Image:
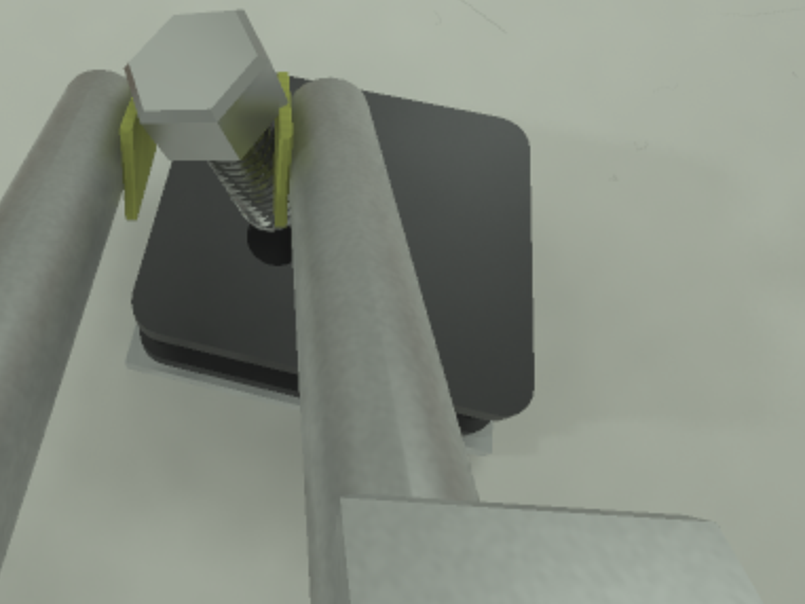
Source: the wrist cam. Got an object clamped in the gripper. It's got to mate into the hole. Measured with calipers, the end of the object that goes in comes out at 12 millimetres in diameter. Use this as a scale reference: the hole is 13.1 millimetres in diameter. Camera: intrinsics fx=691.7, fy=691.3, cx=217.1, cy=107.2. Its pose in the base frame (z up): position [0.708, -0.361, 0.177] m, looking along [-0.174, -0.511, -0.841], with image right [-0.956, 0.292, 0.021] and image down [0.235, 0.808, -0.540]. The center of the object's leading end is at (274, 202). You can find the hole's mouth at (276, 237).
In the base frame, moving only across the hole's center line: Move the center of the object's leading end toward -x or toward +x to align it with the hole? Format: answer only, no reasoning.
-x
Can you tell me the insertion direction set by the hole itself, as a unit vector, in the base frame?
[0.00, 0.00, -1.00]
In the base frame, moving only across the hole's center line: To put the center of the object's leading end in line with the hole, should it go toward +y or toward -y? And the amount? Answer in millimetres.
4.2 mm -y
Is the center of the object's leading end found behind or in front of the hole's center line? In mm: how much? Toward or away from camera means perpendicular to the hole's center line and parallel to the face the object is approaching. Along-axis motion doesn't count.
6.1 mm in front
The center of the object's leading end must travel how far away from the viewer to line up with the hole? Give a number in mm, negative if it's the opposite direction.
+6.1
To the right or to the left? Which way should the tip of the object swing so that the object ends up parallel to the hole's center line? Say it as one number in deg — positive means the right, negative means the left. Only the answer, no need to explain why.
-21
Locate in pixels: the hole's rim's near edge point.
(270, 264)
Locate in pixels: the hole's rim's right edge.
(305, 244)
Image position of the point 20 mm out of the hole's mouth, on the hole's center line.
(285, 198)
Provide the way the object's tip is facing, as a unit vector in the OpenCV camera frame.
[0.33, 0.56, 0.76]
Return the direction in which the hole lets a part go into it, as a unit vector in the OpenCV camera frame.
[-0.02, 0.54, 0.84]
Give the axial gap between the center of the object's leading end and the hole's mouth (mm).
29.8
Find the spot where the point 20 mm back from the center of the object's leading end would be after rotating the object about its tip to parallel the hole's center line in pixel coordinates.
(285, 147)
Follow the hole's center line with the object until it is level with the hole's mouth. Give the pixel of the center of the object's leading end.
(261, 260)
